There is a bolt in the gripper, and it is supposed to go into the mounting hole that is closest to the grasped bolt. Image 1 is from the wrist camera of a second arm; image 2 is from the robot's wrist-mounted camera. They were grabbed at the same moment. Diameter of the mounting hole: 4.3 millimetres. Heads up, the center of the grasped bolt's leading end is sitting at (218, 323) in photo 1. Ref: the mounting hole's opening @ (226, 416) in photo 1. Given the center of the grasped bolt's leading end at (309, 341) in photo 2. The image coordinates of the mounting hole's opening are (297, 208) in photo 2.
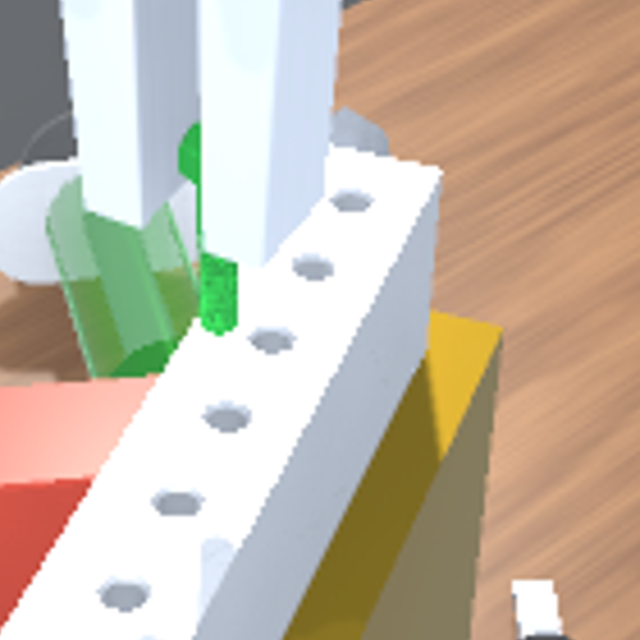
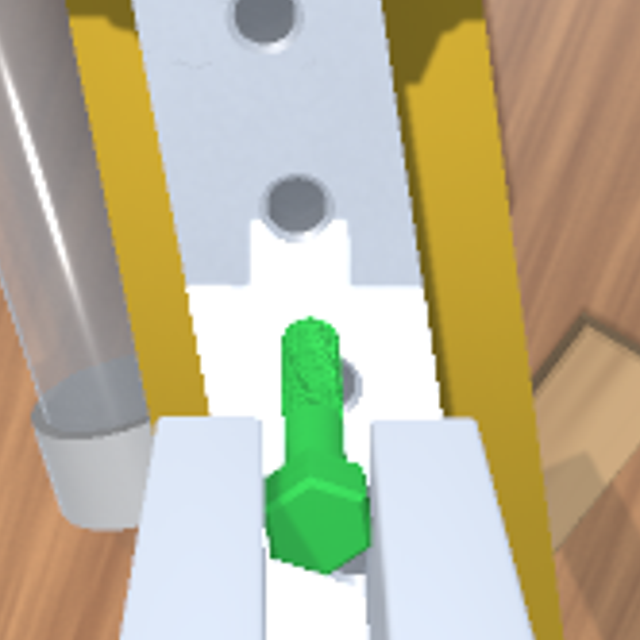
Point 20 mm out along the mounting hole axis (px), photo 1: (231, 259)
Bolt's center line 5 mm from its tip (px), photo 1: (218, 284)
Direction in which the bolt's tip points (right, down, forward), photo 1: [-0.01, 0.74, 0.67]
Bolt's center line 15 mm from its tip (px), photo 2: (315, 460)
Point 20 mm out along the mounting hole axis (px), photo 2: (301, 327)
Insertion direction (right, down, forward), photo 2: [0.00, -0.43, 0.90]
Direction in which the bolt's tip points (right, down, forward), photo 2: [0.00, -0.49, 0.87]
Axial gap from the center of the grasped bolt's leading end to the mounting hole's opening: 14.5 mm
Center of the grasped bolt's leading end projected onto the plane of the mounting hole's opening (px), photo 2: (306, 254)
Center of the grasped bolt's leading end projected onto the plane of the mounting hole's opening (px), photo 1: (215, 437)
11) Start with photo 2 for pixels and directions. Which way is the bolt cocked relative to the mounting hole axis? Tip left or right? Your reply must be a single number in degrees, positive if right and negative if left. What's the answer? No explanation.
0
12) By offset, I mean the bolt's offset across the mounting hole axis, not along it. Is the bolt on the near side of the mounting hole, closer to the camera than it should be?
No
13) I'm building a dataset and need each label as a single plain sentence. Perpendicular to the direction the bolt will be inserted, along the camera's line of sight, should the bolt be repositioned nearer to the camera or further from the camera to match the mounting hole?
It should be repositioned nearer to the camera.
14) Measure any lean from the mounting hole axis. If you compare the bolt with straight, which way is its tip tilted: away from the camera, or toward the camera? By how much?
Toward the camera, 4 degrees
